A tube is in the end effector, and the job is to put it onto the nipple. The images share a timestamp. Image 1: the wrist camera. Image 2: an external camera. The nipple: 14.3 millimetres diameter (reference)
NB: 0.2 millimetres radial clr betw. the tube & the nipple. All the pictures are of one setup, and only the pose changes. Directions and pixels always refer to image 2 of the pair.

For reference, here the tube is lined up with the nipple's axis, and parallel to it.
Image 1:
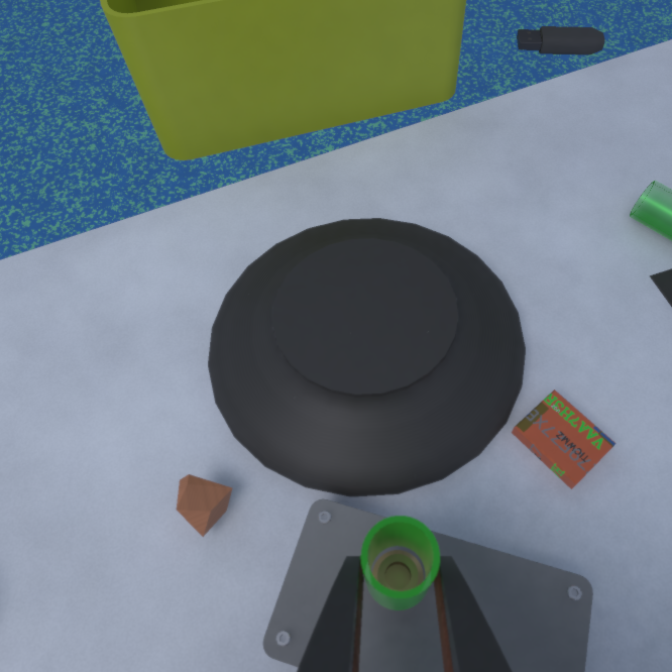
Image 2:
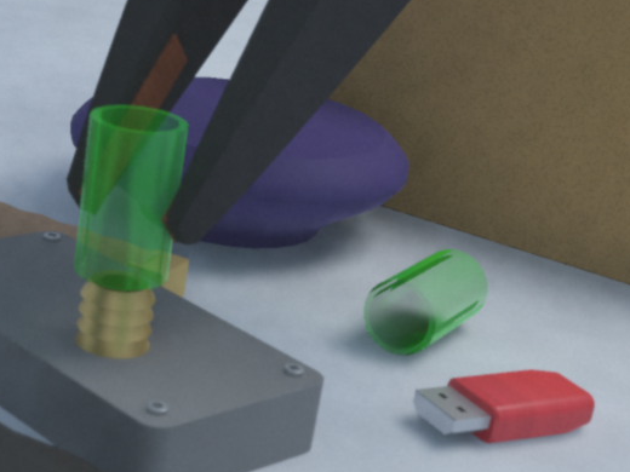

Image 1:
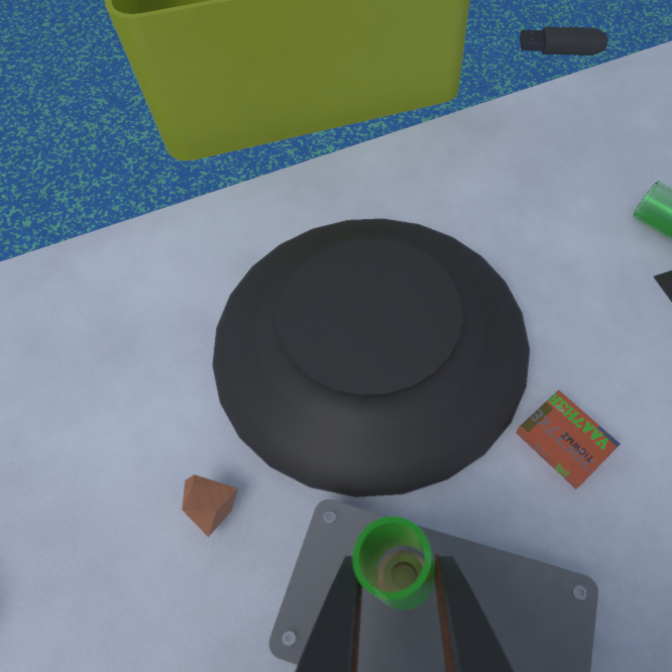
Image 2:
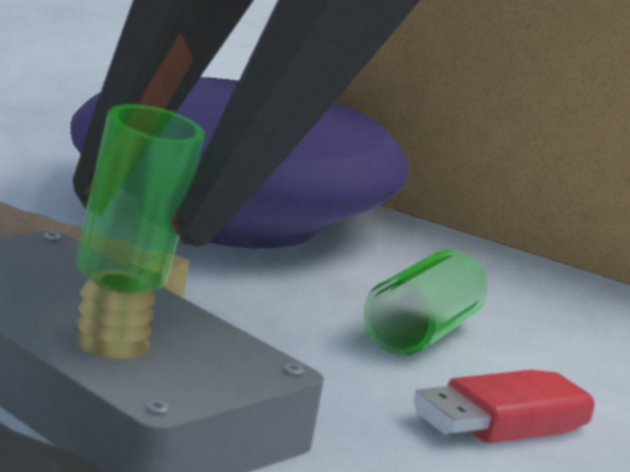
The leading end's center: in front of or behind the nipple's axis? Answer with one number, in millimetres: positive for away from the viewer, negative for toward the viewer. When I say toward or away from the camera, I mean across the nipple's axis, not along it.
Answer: 0
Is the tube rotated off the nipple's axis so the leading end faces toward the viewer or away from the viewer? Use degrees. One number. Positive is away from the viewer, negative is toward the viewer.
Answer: 3.1
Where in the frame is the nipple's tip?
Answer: [119, 281]
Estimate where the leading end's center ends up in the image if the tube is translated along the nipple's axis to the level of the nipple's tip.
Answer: [120, 281]

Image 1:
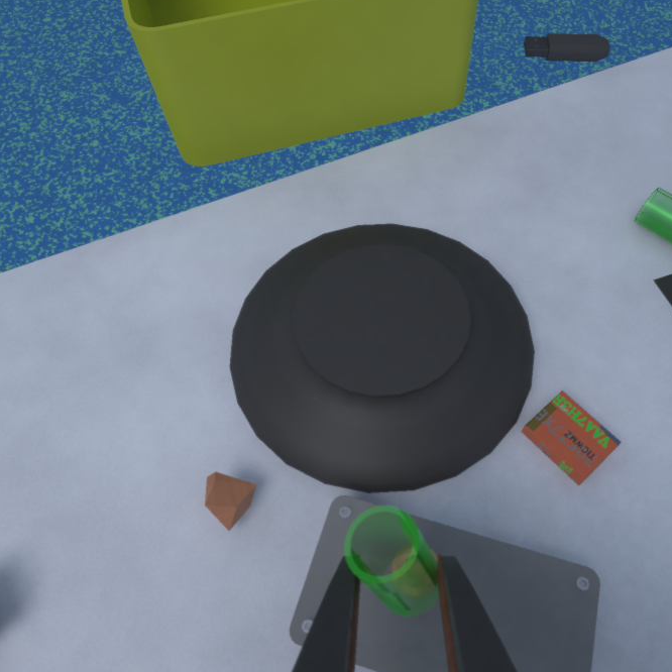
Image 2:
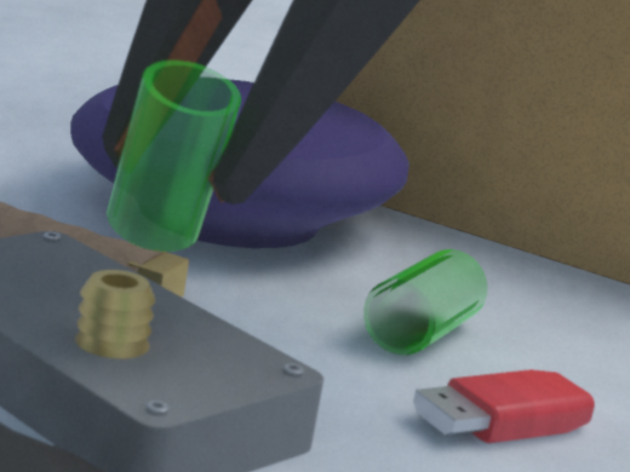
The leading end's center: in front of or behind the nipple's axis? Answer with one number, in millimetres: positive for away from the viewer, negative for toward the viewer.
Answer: 3
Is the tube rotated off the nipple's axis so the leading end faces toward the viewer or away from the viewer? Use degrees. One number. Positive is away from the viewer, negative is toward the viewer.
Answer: 15.6
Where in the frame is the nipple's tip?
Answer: [119, 281]
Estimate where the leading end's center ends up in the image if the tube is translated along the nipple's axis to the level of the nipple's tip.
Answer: [145, 278]

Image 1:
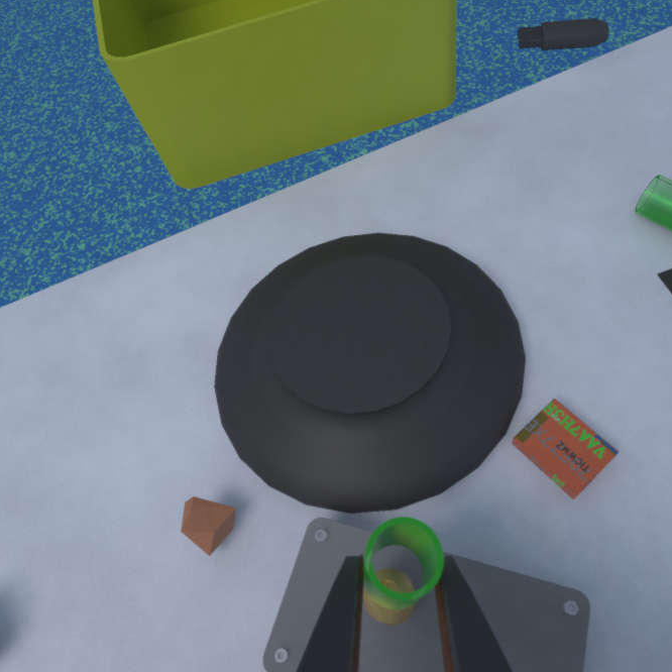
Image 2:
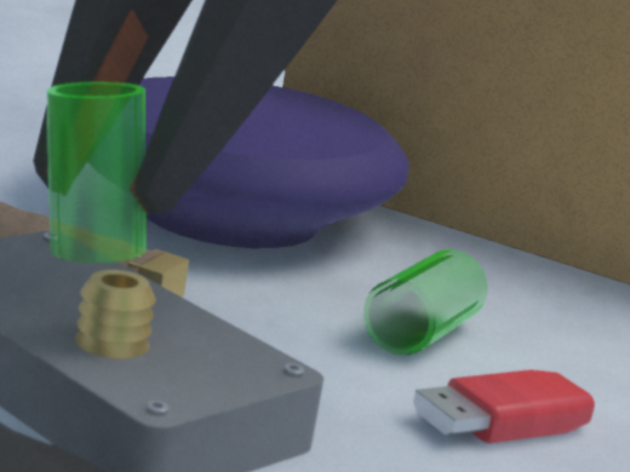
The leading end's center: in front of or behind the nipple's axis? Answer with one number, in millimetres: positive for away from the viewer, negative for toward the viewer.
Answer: -2
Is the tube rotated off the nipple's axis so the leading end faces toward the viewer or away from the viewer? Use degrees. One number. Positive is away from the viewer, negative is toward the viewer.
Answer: -5.4
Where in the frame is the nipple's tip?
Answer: [119, 281]
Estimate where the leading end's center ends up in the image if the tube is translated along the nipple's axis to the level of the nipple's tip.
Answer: [94, 282]

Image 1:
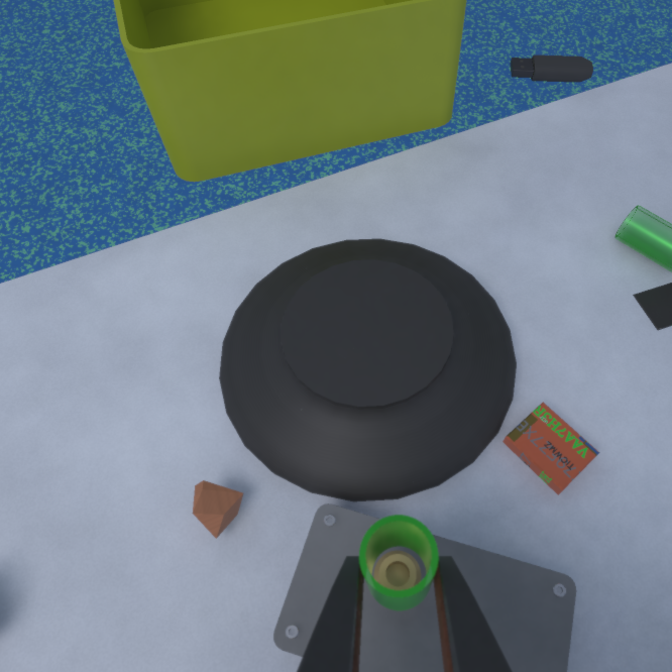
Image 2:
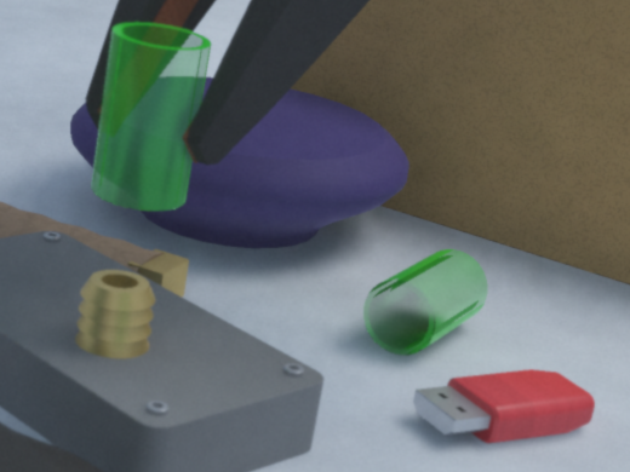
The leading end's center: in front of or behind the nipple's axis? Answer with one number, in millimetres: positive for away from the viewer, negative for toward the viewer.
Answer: 2
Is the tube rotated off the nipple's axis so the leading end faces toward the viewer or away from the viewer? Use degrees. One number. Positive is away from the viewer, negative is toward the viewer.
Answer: 1.0
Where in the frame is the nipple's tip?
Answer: [119, 281]
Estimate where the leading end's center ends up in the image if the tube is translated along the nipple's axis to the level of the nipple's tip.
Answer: [127, 277]
